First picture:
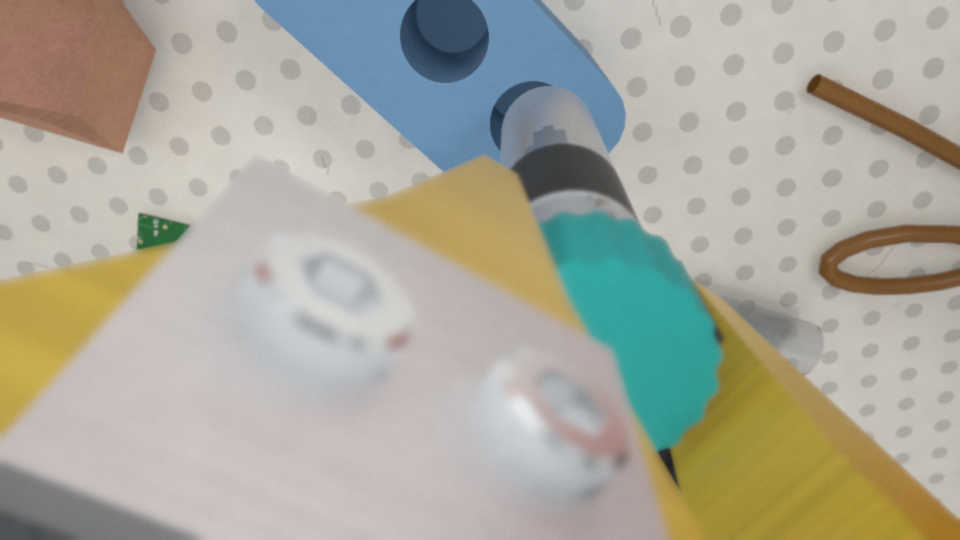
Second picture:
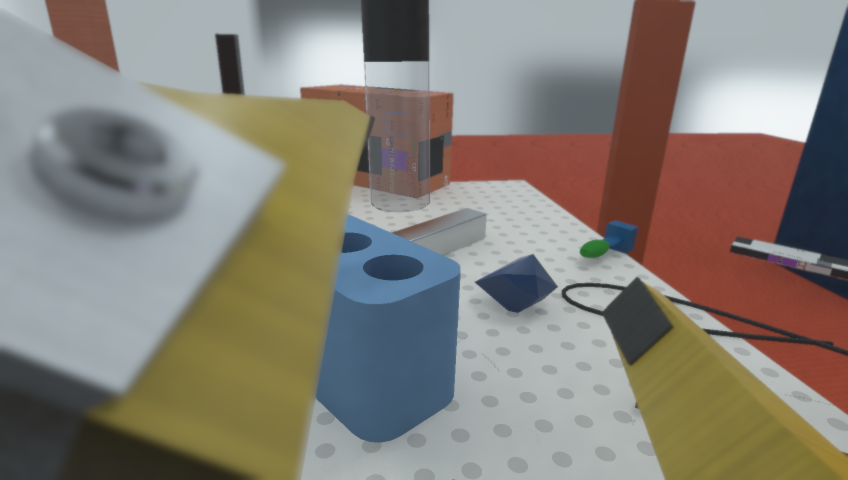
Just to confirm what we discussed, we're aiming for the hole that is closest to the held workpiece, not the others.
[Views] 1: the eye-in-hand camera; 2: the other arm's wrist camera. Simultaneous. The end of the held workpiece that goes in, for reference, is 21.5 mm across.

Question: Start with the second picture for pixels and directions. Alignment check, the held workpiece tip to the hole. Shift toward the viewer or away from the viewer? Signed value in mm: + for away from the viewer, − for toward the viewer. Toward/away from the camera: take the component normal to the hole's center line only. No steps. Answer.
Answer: -4
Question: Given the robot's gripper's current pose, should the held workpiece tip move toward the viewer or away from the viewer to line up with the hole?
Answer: Toward
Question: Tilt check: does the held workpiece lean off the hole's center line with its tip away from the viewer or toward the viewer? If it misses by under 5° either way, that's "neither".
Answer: neither
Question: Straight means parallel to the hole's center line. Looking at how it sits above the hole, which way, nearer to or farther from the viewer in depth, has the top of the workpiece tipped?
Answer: Away from the viewer
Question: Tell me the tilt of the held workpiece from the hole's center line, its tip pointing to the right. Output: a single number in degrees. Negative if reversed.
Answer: +1.7
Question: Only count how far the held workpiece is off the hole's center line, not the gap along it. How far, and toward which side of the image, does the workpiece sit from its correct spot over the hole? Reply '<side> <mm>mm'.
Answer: right 3mm
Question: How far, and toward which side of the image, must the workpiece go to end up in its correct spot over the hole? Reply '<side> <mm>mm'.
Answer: left 3mm
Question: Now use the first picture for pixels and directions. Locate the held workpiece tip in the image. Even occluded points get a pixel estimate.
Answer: x=547, y=131
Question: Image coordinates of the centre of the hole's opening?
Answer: x=531, y=123
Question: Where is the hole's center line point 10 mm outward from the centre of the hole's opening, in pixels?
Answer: x=534, y=134
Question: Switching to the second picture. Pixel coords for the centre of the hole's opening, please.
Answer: x=393, y=266
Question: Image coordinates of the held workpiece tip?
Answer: x=400, y=204
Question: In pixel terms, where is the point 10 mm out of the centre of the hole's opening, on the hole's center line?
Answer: x=393, y=241
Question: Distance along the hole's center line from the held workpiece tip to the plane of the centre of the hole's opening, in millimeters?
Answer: 23 mm
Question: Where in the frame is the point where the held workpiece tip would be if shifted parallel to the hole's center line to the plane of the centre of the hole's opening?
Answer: x=400, y=262
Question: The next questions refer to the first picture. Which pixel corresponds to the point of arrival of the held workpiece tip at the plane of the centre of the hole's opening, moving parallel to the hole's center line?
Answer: x=540, y=107
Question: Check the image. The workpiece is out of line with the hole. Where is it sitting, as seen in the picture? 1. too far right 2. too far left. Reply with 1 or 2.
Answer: 1
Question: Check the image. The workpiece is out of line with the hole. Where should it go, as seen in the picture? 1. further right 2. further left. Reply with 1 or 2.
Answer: 2
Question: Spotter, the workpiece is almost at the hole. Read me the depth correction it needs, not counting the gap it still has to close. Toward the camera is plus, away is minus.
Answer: -4 mm
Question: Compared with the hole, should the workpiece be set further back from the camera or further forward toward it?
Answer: Further back
